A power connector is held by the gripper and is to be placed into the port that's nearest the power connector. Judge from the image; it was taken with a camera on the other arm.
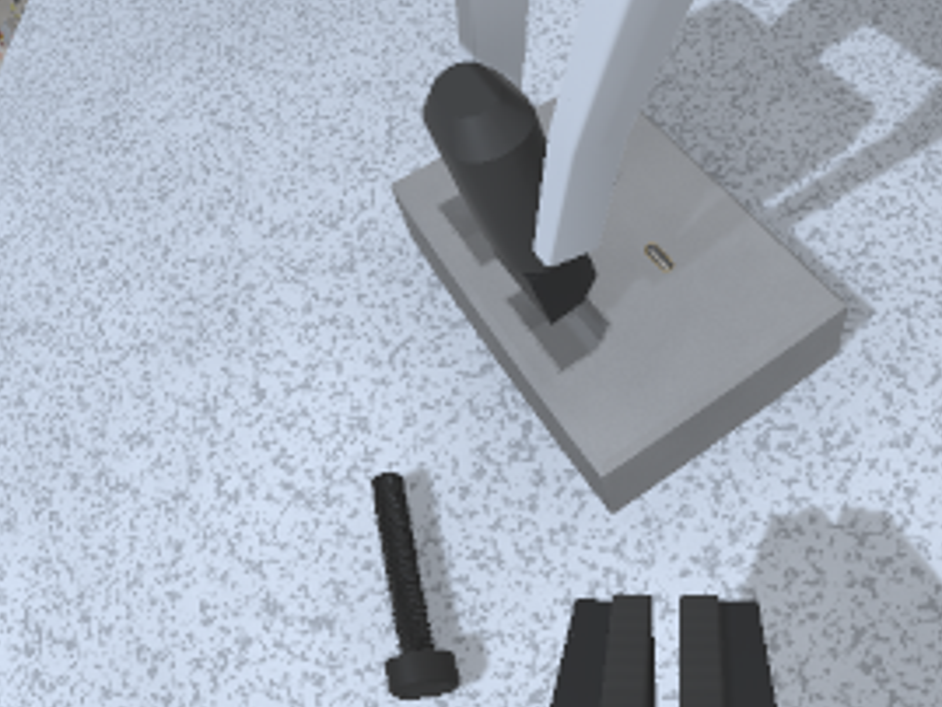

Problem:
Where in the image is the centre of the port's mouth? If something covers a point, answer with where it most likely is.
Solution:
(561, 316)

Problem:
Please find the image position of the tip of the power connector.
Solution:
(551, 273)

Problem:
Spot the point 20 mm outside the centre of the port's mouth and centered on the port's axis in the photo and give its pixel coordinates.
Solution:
(548, 264)

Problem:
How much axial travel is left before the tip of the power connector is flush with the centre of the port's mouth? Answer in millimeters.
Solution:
11 mm

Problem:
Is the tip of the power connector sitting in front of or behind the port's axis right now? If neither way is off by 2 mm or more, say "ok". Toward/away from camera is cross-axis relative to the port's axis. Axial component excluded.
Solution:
behind

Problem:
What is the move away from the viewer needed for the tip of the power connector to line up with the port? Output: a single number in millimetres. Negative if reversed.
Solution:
-5

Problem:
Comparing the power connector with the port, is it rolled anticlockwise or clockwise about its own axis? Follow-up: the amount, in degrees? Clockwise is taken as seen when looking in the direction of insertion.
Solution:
1 degree anticlockwise

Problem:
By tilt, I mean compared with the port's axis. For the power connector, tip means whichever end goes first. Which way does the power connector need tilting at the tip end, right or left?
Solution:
Left

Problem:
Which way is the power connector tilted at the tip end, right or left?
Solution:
Right
